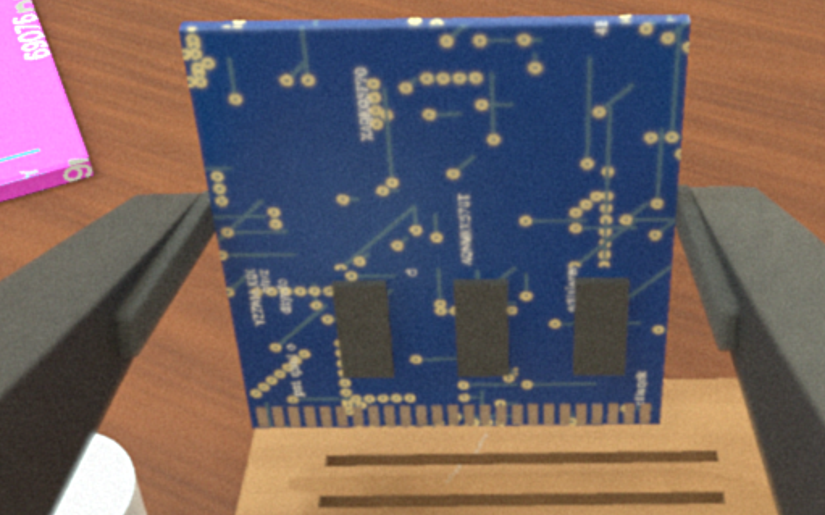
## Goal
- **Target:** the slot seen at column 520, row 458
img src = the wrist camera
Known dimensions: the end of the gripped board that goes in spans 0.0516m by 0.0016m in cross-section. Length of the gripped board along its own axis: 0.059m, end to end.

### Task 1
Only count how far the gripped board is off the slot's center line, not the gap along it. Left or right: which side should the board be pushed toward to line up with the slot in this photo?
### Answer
right
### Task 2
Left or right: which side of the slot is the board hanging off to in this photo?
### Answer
left
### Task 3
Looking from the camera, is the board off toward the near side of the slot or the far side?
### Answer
Near side
